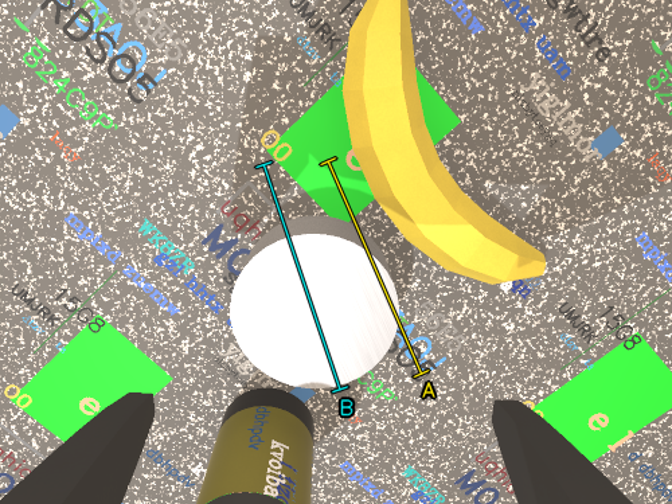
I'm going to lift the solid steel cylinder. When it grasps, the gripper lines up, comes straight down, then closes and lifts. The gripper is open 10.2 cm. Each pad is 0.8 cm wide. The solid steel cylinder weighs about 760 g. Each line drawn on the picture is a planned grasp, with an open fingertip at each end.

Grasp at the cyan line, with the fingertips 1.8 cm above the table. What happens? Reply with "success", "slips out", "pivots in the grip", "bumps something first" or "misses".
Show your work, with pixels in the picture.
Open fingertips: [263, 164] and [340, 389]
Way in: clear.
The fingers overlap it by 1.0 cm from their tips.
Width at the pads: 6.6 cm
Once gripped, the pads press on it head-on.
Weight: about 760 g
Center of mass: [315, 300], 0.2 cm horizontally from the middle of where it's gripped
The pads can hold that.
Answer: success
